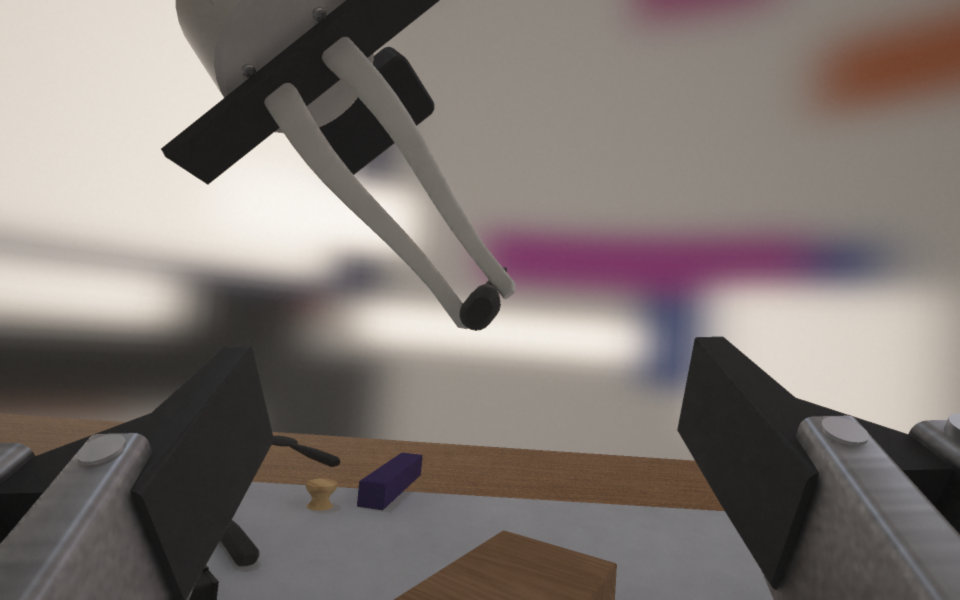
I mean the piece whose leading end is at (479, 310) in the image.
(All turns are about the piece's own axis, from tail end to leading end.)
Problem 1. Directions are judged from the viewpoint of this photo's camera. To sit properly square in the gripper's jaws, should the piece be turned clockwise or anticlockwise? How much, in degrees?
Clockwise, 14 degrees
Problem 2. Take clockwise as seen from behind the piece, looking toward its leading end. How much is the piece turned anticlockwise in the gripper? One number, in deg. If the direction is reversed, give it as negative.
-14
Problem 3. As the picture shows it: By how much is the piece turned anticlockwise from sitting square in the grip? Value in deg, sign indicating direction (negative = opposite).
14
